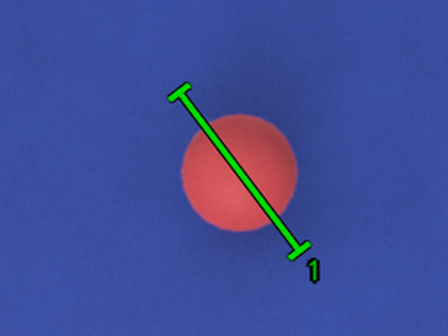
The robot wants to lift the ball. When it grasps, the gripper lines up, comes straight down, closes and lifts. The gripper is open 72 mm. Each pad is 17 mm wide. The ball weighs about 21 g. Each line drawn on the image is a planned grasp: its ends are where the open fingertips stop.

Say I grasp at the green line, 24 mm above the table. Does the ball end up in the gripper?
Yes
